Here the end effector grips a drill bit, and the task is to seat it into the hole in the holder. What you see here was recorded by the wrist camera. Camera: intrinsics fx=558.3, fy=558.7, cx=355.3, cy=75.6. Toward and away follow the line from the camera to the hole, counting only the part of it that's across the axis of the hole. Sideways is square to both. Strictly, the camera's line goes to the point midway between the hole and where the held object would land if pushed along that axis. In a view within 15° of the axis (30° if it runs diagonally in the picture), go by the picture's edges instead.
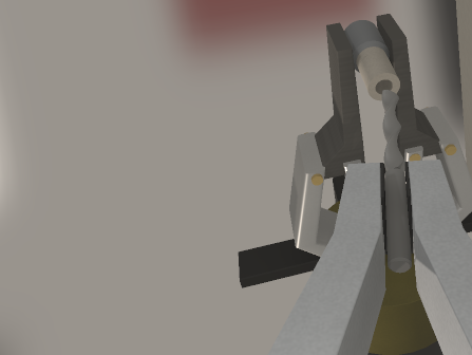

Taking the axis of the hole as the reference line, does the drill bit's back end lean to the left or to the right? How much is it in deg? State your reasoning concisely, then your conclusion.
Leading end at (390, 93)
50 mm back along its center line: (397, 216)
If it were straight, that would be at (444, 209)
The difference has a component of 45.8 px to the left
At about 4.01 px/mm, that's 45.8 / 4.01 = 11.4 mm
Its back end leans asin(11.4 / 50) = 13° that way, so its leading end points to the right
So: 13° left
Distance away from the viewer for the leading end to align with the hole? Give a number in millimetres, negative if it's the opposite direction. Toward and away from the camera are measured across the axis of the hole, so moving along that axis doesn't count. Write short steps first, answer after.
Leading end at (390, 93), hole at (384, 87)
Gap along the axis ≈ 8.5 mm
Pushed straight in, it lands at (383, 79)
Its miss has a component of 7.5 px toward the viewer
Scale that way ≈ 2.34 px/mm
Offset = 7.5 / 2.34 = 3.2 mm
So: +3.2
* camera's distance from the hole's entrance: 18.9 cm
